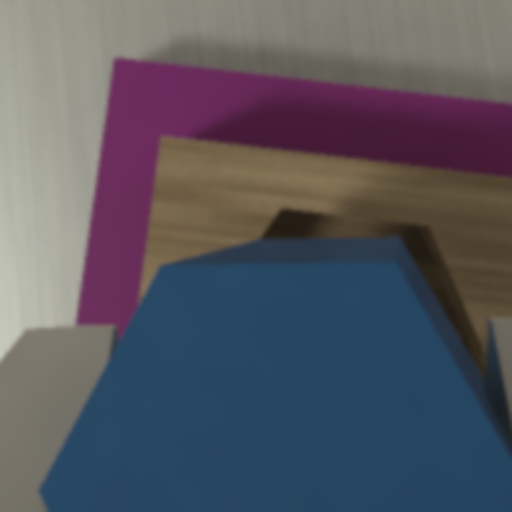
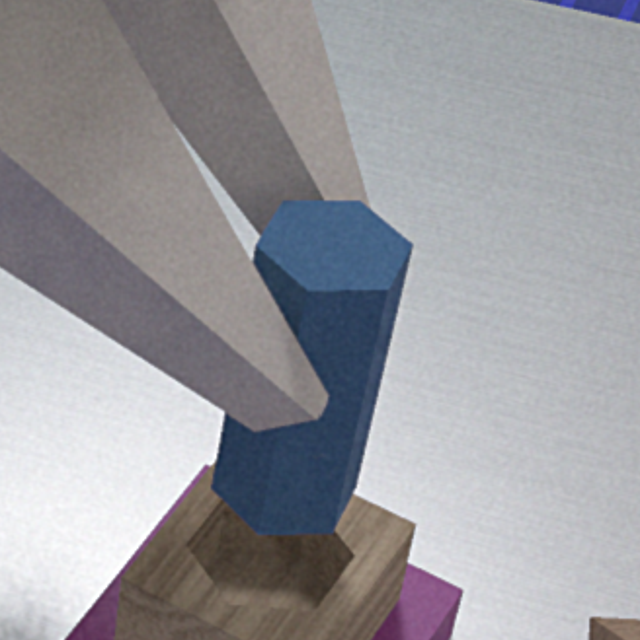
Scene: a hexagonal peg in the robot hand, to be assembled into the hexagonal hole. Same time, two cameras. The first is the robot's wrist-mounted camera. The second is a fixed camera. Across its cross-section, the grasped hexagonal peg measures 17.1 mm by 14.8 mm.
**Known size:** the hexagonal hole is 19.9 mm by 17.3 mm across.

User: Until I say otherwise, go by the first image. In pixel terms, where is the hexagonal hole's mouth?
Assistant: [341, 354]
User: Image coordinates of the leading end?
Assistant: [331, 371]
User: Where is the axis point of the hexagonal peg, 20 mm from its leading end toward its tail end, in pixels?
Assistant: [310, 419]
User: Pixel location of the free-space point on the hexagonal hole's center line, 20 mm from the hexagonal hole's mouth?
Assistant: [352, 395]
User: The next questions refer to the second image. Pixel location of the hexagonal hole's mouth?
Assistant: [270, 550]
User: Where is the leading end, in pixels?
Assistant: [283, 487]
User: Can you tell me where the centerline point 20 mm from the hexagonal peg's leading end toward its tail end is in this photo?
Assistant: [310, 361]
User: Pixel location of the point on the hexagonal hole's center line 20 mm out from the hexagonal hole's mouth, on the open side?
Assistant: [289, 436]
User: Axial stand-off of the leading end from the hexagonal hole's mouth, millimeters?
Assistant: 10.4 mm
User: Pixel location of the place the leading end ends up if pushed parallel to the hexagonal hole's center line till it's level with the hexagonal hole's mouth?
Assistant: [273, 545]
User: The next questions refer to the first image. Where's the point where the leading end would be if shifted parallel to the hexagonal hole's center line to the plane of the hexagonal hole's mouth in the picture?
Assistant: [328, 352]
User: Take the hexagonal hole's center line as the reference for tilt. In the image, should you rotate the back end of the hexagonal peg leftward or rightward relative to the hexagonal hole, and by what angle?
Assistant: Rightward, 4°
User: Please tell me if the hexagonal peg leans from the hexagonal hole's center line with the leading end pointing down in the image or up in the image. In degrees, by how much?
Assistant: 0°
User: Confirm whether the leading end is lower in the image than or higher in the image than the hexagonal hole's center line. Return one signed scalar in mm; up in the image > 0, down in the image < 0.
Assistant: 0.1
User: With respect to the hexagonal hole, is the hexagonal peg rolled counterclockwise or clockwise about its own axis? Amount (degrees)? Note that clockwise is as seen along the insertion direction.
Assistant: 8° counterclockwise
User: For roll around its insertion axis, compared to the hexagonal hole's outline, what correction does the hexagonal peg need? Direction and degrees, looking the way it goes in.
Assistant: Clockwise 8°
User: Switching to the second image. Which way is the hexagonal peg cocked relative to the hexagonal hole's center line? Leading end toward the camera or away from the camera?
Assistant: Toward
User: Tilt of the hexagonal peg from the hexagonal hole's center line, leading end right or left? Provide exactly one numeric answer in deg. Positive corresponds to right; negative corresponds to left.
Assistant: -1
